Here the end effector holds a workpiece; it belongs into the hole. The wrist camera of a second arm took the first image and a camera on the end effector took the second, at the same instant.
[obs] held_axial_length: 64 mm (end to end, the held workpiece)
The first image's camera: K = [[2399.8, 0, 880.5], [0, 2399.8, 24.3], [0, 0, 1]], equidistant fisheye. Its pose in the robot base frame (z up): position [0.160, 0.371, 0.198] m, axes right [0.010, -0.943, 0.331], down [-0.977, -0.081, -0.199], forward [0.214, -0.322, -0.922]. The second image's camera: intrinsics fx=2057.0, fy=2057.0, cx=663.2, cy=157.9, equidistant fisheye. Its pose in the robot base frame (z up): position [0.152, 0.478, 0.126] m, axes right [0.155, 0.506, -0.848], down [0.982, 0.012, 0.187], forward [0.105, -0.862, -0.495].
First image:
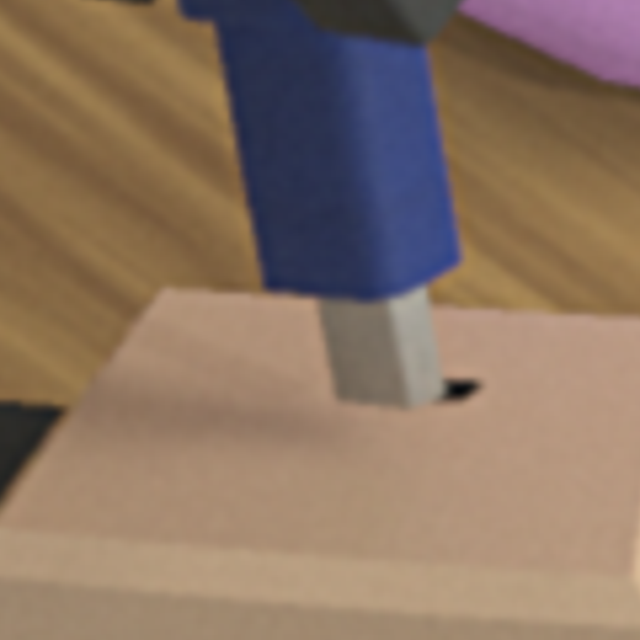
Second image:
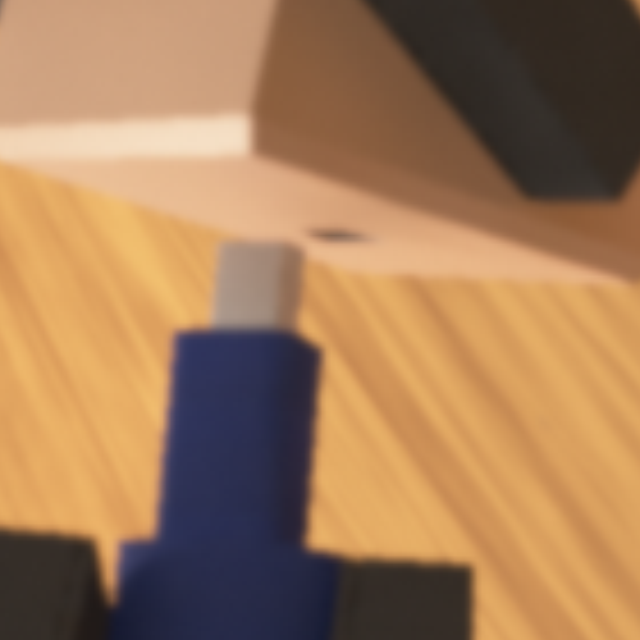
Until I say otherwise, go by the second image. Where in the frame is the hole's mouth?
(338, 236)
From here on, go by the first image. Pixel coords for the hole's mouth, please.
(413, 388)
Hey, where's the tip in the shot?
(385, 397)
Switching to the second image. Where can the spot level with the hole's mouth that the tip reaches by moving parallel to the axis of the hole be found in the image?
(265, 212)
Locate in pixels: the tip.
(258, 244)
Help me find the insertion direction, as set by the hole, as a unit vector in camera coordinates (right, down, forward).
[0.18, -0.96, 0.20]
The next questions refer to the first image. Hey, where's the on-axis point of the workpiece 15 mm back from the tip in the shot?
(328, 89)
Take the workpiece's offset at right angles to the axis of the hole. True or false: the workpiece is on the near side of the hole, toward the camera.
True
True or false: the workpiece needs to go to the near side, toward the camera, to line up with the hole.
False
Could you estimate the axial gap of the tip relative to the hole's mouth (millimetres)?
2.1 mm
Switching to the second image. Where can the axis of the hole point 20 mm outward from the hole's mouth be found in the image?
(277, 542)
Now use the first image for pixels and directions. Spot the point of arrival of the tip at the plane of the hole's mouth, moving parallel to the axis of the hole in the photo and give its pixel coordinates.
(386, 438)
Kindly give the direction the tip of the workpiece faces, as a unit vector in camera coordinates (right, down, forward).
[0.12, 0.97, 0.23]
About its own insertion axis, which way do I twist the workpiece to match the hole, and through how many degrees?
Counterclockwise, through 28 degrees.
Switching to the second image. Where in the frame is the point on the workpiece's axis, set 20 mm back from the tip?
(229, 564)
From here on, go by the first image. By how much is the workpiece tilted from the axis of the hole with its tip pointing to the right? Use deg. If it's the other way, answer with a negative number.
10
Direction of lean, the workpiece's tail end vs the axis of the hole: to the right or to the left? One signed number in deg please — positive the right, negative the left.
-10
